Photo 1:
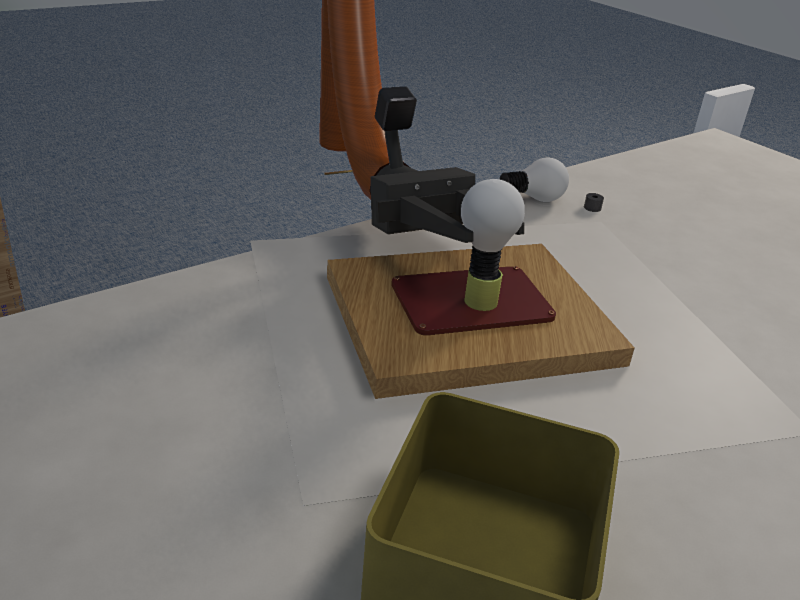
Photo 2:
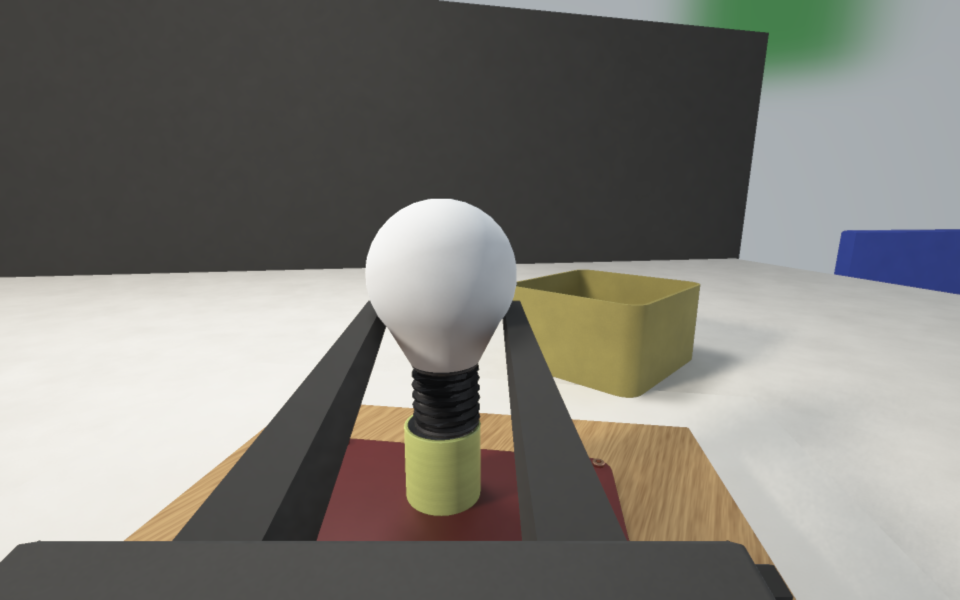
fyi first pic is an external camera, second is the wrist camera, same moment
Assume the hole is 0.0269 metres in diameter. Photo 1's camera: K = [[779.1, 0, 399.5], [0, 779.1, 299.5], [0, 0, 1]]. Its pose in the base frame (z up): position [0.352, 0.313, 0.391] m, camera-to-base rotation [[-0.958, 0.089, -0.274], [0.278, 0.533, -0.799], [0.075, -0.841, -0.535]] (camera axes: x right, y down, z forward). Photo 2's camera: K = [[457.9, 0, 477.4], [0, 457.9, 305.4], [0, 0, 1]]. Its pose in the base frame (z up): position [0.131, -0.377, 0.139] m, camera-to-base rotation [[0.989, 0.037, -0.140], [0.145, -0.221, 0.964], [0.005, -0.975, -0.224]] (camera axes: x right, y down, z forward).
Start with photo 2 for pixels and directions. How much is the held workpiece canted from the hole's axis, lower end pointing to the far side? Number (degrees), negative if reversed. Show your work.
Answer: If it were straight, the held workpiece would be seen about 63° from end-on
It's seen about 61° from end-on
Its tail end leans 63 - 61 = 2° to the near side, so its lower end points to the far side
So: 2
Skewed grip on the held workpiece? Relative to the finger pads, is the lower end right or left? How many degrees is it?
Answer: right, 1°
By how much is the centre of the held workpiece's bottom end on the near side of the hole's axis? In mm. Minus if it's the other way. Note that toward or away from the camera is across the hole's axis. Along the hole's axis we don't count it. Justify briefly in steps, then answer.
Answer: Photo 2: lower end at (447, 422), hole at (442, 422)
Photo 1: lower end at (483, 271), hole at (485, 272)
Let g be the gap along the axis, d the offset away from photo 2's camera, and s the offset to the right in photo 2
s ≈ 1.7 mm
In photo 2 it looks 0.0 mm out along the axis: 0.89 g + 0.46 d = 0.0
In photo 1 it looks 0.3 mm out along the axis: 0.87 g - 0.39 d - 0.31 s = 0.3
Solving: g = 0.5 mm, d = -1.0 mm
So: 1.0
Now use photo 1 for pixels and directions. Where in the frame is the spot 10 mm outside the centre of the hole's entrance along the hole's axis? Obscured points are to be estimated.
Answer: (487, 262)
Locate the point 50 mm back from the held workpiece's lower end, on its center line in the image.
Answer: (491, 219)
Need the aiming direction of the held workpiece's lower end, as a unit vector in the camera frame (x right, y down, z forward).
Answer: [-0.08, 0.86, 0.51]
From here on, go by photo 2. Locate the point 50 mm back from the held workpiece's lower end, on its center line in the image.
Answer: (442, 295)
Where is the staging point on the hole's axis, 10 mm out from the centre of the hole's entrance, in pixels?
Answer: (442, 398)
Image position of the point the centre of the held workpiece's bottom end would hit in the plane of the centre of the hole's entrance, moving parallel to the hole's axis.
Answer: (447, 423)
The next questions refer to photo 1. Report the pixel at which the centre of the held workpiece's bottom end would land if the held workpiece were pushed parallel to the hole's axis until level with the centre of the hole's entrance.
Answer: (483, 272)
